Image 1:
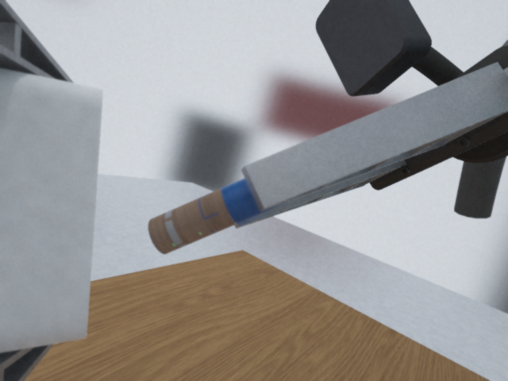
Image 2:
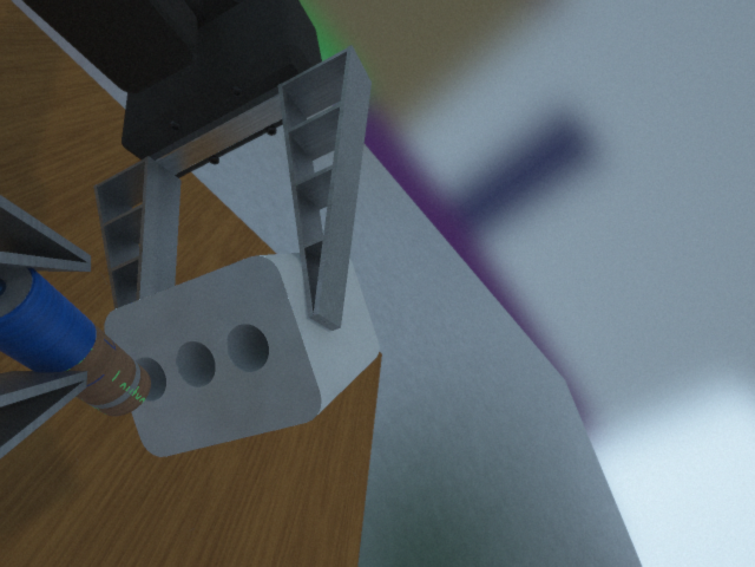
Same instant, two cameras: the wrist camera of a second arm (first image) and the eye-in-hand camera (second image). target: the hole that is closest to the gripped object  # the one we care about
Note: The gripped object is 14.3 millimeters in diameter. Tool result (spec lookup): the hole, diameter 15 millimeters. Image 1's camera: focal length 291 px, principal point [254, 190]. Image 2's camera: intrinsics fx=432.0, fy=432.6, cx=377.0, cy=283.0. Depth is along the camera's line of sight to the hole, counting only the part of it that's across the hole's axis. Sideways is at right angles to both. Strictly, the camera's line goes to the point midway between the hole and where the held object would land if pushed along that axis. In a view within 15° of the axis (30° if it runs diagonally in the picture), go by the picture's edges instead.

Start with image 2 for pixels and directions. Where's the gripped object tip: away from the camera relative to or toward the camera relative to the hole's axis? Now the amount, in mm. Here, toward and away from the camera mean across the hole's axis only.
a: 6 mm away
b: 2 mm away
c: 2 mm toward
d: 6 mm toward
a
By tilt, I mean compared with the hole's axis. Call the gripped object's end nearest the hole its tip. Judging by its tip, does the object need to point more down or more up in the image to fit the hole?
up
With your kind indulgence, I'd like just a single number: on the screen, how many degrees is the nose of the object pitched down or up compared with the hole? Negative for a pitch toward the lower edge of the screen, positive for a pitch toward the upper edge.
-30.0°
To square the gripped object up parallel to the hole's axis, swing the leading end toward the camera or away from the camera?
toward
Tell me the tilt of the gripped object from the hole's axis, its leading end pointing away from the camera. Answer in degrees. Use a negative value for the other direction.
32.0
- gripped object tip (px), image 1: [158, 236]
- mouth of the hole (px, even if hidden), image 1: [92, 220]
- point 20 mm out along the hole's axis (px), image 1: [153, 220]
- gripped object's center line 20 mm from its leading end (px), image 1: [206, 215]
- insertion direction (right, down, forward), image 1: [-0.87, -0.06, -0.50]
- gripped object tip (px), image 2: [124, 390]
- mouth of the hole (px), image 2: [195, 364]
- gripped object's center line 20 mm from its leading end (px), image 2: [84, 360]
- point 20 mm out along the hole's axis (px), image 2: [146, 384]
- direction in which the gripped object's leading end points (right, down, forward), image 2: [-0.02, 0.56, 0.83]
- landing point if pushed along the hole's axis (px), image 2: [180, 367]
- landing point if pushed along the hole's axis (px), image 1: [91, 237]
